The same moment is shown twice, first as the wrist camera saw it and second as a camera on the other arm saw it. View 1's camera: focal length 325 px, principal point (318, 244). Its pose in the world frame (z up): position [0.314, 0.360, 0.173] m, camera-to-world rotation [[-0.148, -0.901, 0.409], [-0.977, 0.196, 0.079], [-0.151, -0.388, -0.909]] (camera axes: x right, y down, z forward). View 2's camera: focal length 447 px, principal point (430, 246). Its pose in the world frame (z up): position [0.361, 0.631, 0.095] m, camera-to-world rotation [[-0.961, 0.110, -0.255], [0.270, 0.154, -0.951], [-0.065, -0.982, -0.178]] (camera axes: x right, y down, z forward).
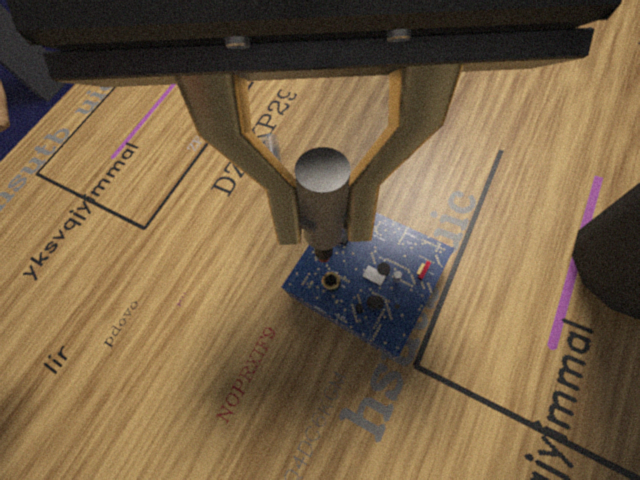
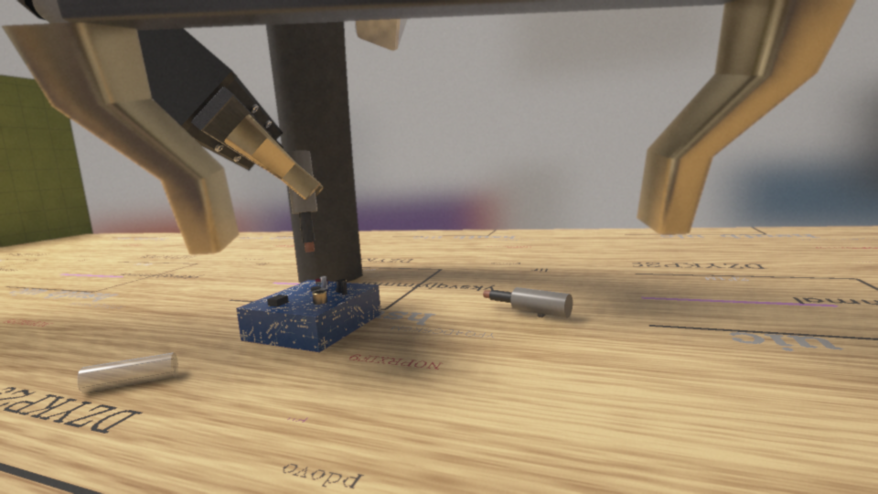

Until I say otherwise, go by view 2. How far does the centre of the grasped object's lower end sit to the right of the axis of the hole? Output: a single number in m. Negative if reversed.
-0.003
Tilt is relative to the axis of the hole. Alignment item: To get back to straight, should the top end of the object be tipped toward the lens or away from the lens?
The top end should be tipped 8° toward the lens.
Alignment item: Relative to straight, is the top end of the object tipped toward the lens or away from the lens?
The top end is tipped 8° away from the lens.
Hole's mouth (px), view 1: (330, 280)
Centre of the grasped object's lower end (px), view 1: (323, 257)
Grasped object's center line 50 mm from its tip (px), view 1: (322, 184)
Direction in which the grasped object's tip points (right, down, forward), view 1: [0.02, 0.42, 0.91]
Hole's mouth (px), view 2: (319, 291)
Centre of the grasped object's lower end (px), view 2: (310, 251)
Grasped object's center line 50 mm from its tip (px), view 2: (298, 164)
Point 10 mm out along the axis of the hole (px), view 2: (317, 275)
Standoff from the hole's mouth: 0.024 m
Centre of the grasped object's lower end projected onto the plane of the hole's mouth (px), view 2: (314, 292)
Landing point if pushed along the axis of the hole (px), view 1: (330, 275)
